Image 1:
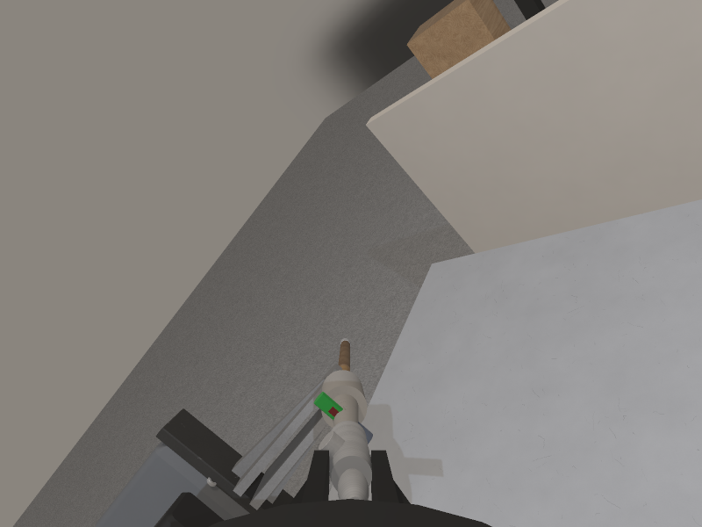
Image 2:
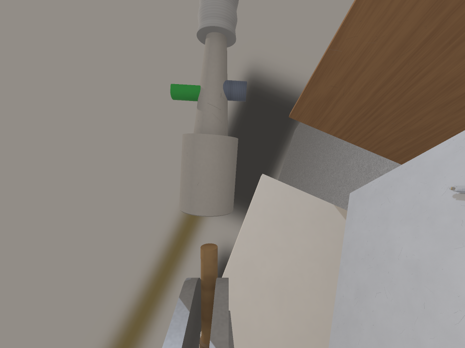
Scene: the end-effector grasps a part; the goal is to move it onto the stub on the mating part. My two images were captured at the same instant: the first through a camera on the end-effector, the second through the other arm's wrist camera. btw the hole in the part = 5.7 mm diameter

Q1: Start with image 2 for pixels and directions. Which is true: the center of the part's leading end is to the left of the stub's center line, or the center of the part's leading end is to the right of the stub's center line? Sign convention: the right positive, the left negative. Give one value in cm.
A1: -0.08
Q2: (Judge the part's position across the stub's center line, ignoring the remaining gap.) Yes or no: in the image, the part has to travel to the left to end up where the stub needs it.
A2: No
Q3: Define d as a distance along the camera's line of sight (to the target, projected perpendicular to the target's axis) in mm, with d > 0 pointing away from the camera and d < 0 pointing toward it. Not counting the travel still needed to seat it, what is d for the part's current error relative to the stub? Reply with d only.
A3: 1.0
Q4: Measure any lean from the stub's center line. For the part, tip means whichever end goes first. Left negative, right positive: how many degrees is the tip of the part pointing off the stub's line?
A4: -4°
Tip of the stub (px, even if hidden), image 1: (342, 386)
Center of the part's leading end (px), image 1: (342, 390)
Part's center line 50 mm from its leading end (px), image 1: (347, 438)
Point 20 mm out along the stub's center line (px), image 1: (342, 398)
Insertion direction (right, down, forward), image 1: [0.00, 0.01, 1.00]
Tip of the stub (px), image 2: (209, 246)
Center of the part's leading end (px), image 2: (206, 209)
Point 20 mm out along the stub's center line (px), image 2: (208, 183)
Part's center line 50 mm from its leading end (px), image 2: (216, 40)
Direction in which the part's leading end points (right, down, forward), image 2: [-0.07, 0.99, 0.09]
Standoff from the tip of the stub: 1.18 cm
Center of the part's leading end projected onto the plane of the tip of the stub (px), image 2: (206, 245)
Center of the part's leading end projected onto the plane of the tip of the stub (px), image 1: (342, 383)
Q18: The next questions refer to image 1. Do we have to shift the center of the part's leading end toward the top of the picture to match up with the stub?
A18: No
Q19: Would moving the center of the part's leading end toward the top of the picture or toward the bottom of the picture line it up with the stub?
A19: Down
